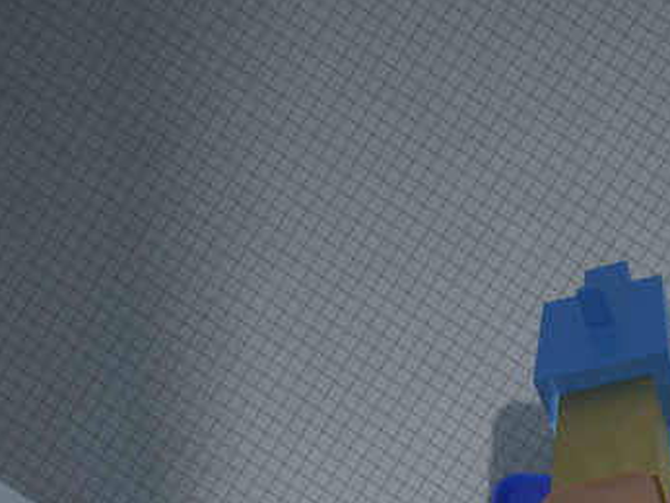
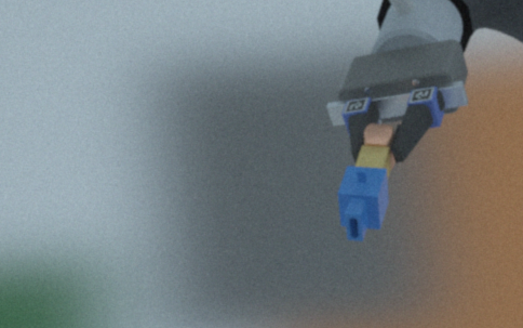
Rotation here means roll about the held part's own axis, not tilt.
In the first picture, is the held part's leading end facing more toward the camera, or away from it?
Away
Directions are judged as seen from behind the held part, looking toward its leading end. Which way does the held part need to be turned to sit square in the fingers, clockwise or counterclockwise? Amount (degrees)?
Clockwise, 14°
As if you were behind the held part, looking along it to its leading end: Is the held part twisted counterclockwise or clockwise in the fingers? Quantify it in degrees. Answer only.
Counterclockwise, 14°
